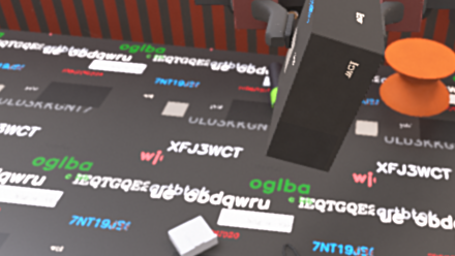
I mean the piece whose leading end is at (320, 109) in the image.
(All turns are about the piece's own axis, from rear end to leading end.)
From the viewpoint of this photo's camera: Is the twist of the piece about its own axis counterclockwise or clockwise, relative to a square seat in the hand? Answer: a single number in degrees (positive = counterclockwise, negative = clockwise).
-19
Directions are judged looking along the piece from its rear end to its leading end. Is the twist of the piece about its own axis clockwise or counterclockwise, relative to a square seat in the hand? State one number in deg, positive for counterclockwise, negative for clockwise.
19
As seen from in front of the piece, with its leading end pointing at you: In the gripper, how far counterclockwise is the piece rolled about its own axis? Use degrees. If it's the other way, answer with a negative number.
-19
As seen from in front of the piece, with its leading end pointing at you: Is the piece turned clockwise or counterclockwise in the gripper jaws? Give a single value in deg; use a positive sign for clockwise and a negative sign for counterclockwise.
19
